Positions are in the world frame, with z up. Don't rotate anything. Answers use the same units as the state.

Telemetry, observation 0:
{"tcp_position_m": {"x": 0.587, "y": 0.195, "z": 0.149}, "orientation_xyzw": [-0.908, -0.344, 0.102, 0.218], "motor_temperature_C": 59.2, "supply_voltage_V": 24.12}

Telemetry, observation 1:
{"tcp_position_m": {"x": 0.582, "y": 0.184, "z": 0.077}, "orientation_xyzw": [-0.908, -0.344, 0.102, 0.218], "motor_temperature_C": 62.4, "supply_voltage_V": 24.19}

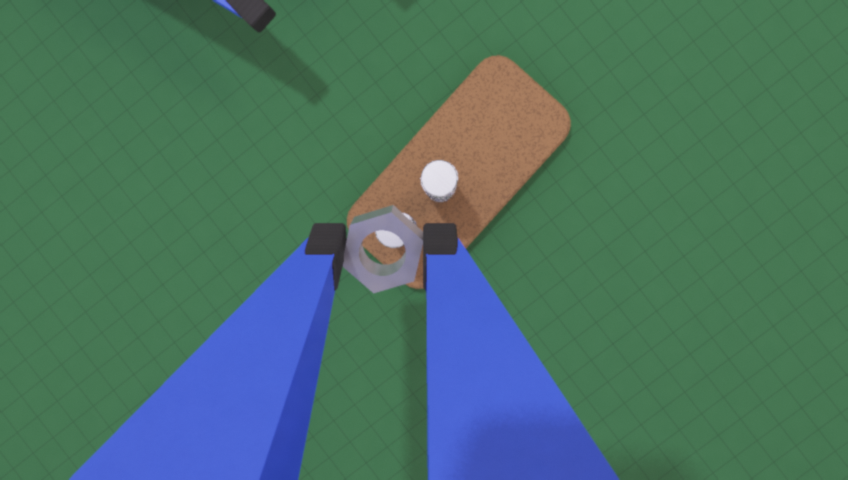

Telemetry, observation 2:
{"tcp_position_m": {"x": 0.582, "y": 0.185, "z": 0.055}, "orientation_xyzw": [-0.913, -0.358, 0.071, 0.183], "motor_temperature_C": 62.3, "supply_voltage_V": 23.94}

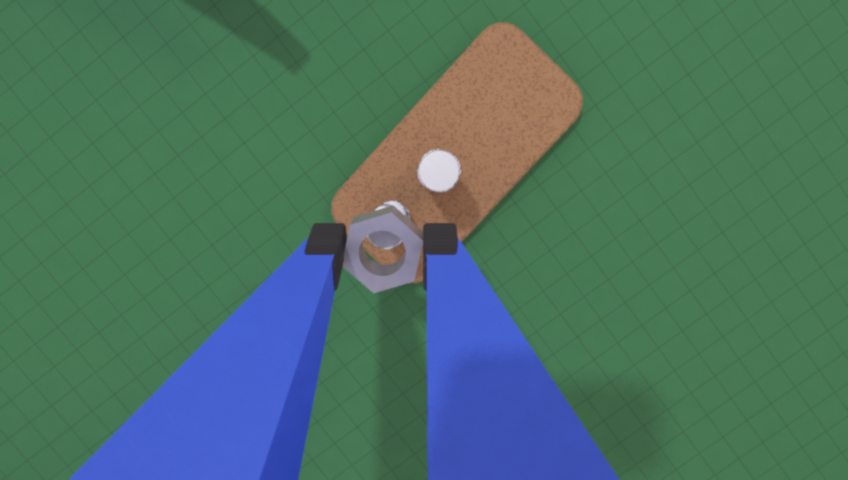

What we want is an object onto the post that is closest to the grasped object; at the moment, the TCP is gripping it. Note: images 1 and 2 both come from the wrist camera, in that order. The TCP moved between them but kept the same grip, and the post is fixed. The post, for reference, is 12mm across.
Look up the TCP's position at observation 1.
{"x": 0.582, "y": 0.184, "z": 0.077}
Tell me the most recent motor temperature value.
62.3 C
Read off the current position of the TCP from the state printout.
{"x": 0.582, "y": 0.185, "z": 0.055}
